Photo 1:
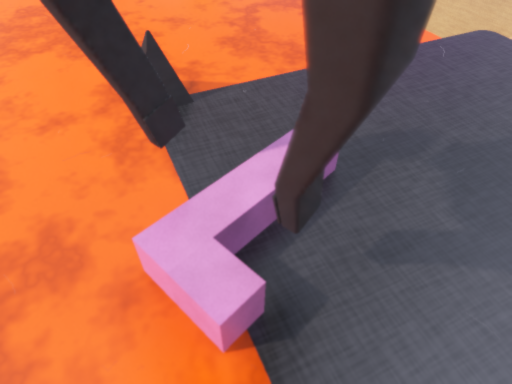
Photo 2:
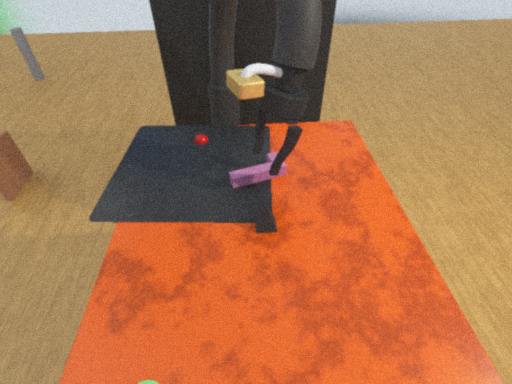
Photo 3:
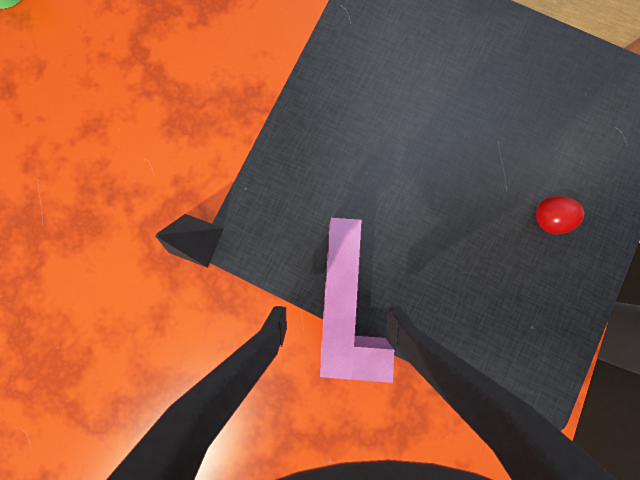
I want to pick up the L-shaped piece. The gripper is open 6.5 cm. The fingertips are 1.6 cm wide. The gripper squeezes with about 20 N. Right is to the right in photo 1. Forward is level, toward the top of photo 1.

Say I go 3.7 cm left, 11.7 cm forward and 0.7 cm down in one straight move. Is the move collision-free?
No
